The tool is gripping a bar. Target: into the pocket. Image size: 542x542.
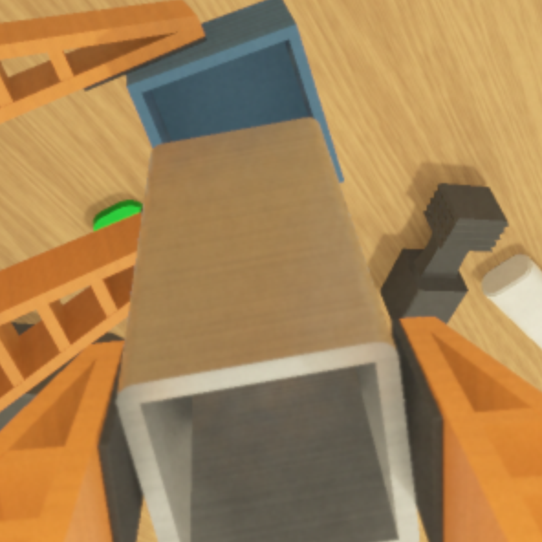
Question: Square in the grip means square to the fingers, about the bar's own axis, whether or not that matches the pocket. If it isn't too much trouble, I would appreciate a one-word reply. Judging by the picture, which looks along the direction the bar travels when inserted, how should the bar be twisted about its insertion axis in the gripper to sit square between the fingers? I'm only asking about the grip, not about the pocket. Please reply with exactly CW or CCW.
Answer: CW
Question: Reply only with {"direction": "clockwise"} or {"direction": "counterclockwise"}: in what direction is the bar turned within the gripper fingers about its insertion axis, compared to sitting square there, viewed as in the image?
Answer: {"direction": "counterclockwise"}
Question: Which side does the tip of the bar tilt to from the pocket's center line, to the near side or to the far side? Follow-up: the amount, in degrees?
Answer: Far side, 4°
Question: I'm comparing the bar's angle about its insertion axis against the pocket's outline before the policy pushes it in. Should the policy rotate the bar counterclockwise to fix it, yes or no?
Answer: Yes.
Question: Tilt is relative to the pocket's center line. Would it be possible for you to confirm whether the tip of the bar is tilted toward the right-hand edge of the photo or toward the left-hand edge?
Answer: It is tilted toward the right-hand edge.
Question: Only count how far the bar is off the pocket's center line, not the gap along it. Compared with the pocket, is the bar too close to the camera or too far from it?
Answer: Too far
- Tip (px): (248, 210)
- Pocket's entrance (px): (240, 136)
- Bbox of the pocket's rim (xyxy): [141, 39, 332, 224]
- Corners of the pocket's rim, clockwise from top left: (141, 92), (289, 39), (332, 175), (196, 224)
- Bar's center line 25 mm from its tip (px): (255, 272)
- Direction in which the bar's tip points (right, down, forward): [-0.07, -0.50, 0.86]
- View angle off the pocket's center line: 22°
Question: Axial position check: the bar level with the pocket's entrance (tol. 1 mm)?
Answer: No
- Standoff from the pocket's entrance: 30 mm
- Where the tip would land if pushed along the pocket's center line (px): (232, 147)
